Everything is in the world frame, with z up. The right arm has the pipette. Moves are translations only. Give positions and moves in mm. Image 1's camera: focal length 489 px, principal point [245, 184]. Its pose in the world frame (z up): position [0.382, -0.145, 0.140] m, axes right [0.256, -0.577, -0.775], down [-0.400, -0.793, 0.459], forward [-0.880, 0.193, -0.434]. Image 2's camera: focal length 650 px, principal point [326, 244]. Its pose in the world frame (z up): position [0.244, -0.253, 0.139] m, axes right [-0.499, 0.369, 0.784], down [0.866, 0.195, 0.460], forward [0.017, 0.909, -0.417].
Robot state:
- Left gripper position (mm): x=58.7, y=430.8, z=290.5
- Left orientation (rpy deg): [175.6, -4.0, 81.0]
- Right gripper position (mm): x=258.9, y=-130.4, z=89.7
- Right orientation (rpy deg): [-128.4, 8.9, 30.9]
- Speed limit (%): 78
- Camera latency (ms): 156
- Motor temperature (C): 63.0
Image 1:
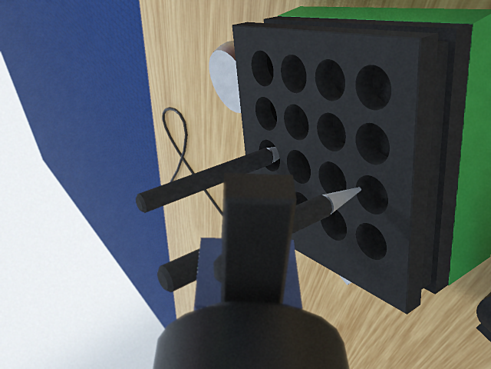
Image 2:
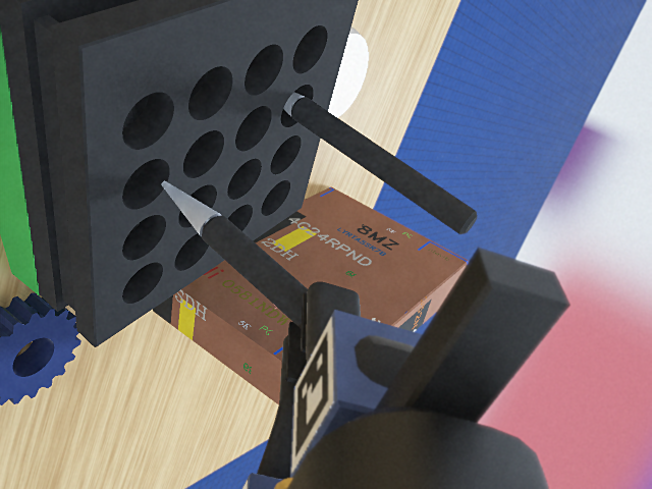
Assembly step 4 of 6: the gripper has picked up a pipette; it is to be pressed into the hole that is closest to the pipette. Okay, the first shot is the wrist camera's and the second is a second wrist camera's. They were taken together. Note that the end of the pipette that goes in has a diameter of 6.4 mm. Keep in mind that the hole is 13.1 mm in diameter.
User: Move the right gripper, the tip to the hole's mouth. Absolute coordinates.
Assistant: x=260.8, y=-134.1, z=88.9
